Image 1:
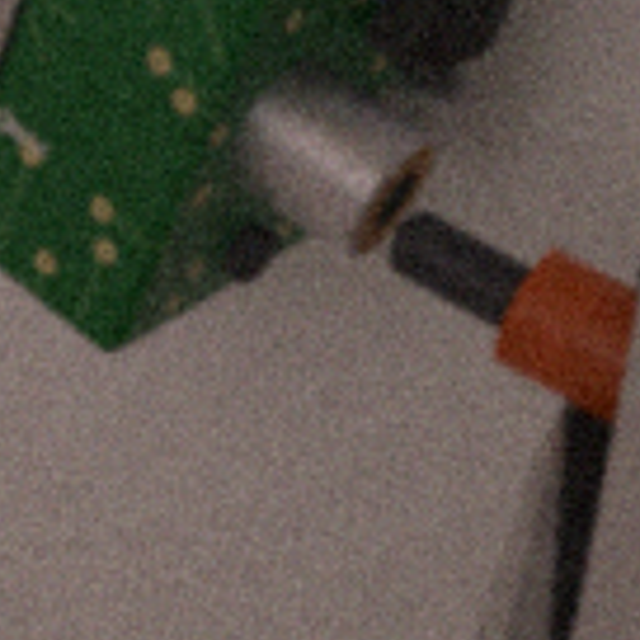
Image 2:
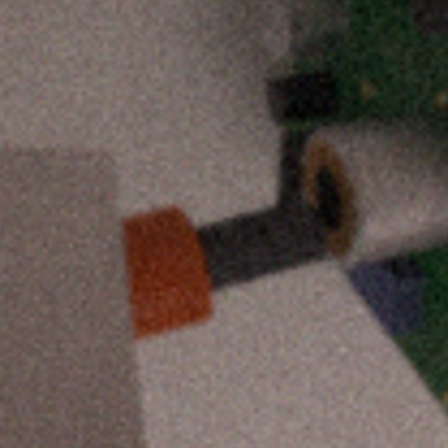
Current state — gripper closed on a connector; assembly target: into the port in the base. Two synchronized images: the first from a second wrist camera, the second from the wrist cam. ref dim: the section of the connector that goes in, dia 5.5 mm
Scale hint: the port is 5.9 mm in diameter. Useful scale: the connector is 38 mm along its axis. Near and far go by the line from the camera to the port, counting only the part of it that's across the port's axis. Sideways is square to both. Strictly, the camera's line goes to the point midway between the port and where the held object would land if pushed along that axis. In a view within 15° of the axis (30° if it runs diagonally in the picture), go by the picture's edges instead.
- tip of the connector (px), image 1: (401, 236)
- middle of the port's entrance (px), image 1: (395, 199)
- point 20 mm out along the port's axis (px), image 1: (608, 337)
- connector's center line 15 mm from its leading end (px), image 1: (572, 329)
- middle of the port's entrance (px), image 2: (329, 199)
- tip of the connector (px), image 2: (317, 227)
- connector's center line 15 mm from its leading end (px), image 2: (143, 275)
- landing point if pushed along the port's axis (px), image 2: (348, 221)
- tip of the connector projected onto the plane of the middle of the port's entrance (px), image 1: (372, 216)
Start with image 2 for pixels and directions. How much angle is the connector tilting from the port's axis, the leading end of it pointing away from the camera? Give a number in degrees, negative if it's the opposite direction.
-3
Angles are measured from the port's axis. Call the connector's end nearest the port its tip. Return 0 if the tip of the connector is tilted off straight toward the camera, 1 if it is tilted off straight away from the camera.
0
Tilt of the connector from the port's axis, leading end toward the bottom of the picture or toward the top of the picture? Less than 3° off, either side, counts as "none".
up
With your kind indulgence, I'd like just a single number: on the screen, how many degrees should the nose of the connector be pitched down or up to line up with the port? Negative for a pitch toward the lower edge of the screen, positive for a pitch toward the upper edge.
-4°
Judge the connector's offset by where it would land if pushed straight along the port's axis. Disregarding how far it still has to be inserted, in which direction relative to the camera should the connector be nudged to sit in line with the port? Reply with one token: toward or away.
away
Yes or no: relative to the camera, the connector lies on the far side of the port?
No
